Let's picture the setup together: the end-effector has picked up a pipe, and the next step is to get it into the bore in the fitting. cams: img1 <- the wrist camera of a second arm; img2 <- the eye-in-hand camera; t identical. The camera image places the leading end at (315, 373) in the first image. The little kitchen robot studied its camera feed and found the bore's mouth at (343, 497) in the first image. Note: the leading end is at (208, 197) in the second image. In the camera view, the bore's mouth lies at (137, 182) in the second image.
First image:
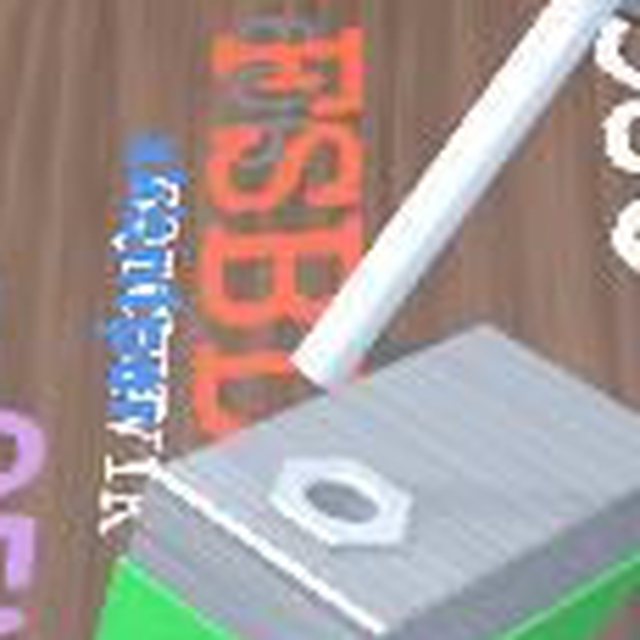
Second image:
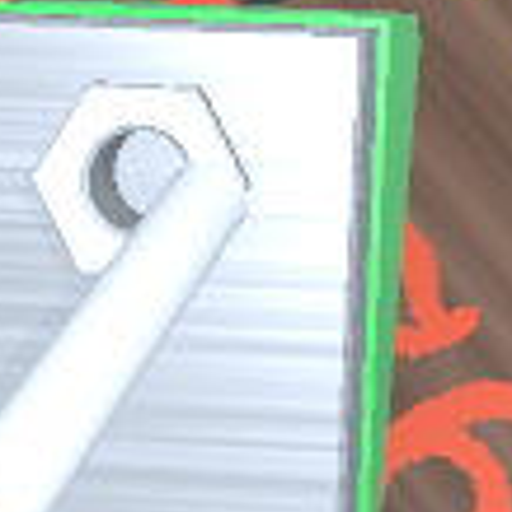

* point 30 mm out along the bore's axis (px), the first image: (405, 282)
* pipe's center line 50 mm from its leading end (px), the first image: (559, 37)
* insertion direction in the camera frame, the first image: [-0.24, 0.91, 0.35]
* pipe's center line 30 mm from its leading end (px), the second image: (59, 410)
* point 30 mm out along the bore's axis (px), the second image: (52, 219)
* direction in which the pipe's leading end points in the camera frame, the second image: [0.23, -0.31, 0.92]
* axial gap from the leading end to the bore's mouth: 0.013 m
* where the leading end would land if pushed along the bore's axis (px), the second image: (233, 183)
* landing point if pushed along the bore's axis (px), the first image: (290, 462)
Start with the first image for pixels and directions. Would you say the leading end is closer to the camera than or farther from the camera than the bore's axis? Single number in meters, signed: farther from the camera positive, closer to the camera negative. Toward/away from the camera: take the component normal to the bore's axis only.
0.004
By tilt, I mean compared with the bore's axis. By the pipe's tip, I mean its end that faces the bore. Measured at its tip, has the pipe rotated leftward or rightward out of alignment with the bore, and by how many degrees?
Leftward, 20°
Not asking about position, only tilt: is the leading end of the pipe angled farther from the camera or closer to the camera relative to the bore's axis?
closer
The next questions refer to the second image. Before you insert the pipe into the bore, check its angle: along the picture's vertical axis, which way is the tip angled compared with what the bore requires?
Up
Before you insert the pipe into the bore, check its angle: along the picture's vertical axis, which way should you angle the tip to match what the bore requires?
Down
